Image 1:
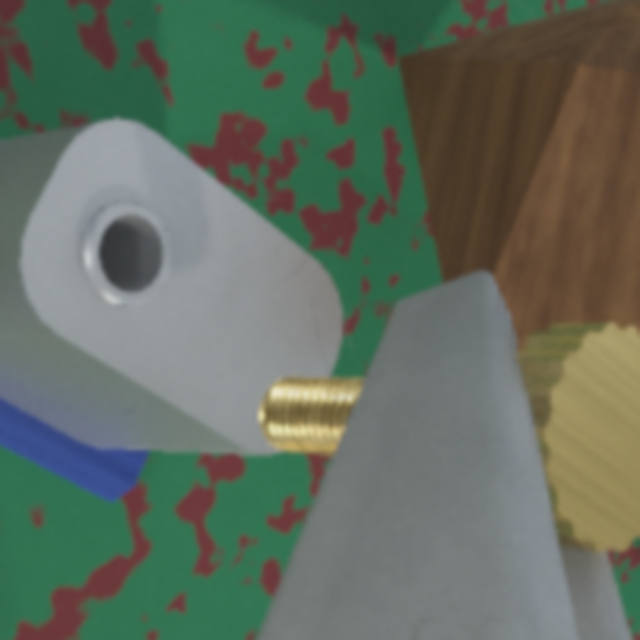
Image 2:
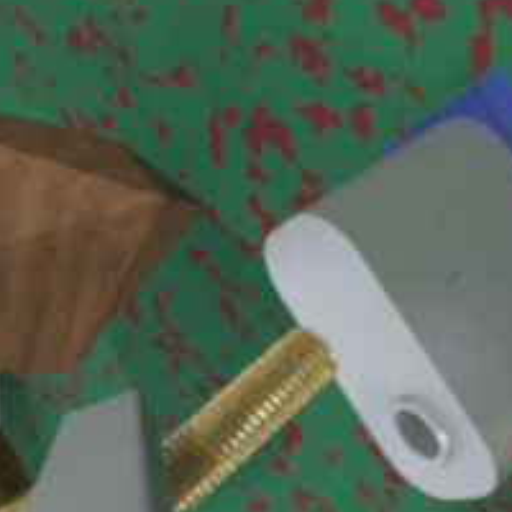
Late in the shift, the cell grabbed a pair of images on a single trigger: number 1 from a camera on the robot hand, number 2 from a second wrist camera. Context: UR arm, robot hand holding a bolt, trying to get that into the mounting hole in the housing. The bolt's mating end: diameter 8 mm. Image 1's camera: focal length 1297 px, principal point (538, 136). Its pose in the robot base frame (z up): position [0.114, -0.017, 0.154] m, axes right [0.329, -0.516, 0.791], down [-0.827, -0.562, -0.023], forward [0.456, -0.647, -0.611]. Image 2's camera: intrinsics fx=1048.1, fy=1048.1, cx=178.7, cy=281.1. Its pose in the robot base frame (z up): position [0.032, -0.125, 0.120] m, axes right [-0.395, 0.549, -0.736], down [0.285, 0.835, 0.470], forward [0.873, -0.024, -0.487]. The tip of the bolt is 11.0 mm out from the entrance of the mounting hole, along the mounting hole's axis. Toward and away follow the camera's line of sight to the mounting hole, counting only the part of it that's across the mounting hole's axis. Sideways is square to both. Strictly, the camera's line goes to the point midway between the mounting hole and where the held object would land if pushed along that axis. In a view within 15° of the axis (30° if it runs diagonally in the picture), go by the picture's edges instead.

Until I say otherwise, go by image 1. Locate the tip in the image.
(286, 412)
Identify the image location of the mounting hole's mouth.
(131, 253)
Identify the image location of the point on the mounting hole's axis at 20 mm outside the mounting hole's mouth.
(262, 241)
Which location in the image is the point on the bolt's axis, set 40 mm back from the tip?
(571, 432)
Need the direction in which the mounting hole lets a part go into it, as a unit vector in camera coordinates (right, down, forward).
[-0.82, 0.11, 0.56]
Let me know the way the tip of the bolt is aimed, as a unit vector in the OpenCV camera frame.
[-0.76, 0.09, 0.65]
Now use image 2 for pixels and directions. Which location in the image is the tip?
(315, 350)
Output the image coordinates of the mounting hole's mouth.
(416, 434)
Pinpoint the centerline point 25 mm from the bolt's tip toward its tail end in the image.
(178, 473)
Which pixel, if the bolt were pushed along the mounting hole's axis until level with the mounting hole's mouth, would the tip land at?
(375, 306)
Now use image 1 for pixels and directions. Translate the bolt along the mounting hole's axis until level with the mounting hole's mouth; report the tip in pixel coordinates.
(217, 411)
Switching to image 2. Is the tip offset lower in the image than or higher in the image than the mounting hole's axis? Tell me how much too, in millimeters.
higher, 17 mm
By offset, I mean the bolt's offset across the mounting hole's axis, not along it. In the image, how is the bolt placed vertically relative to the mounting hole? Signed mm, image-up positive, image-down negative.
+17 mm
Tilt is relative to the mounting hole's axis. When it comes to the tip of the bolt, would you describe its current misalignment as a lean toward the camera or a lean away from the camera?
Away
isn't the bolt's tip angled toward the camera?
no
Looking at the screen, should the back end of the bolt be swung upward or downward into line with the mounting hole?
upward
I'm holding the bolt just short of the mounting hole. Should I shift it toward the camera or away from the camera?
I should shift it away from the camera.
